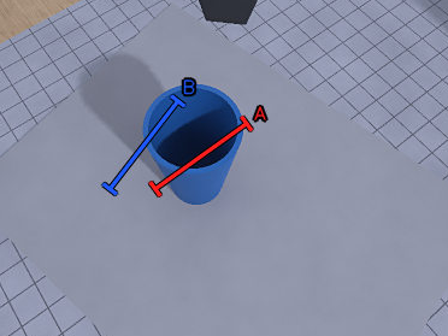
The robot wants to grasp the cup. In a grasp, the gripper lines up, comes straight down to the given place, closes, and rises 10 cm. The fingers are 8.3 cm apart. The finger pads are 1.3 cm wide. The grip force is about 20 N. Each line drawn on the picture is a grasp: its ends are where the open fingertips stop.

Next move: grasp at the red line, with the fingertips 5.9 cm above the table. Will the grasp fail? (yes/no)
no
